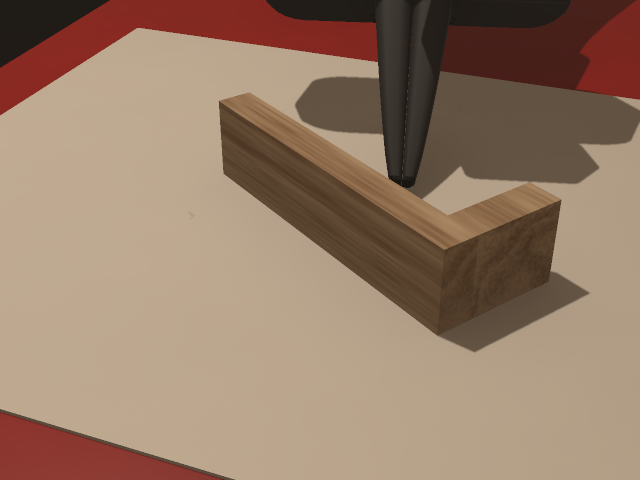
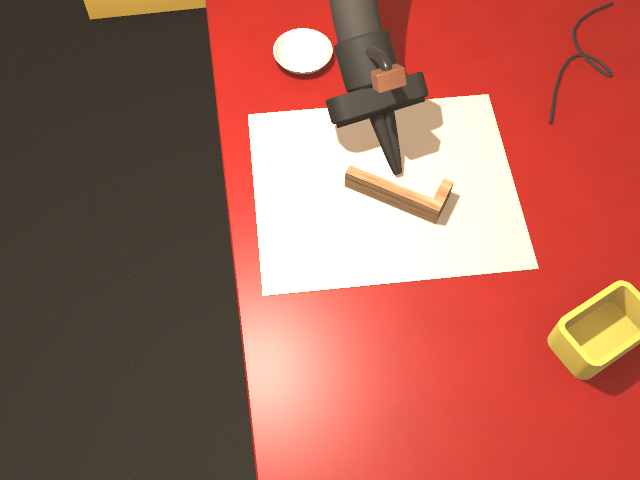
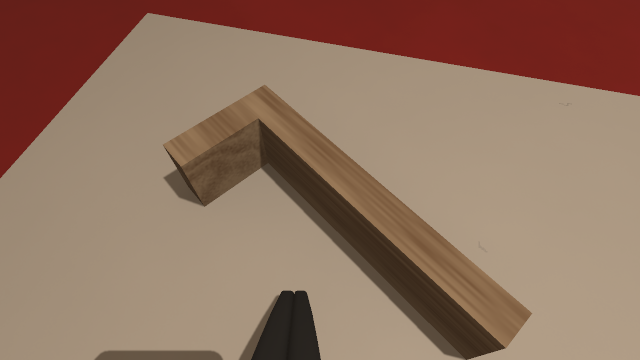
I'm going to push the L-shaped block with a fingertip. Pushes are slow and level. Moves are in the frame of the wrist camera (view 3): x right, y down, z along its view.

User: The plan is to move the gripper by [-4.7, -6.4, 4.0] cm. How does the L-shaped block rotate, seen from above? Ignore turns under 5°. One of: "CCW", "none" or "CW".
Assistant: CW

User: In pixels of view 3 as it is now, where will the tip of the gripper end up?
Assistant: [205, 143]
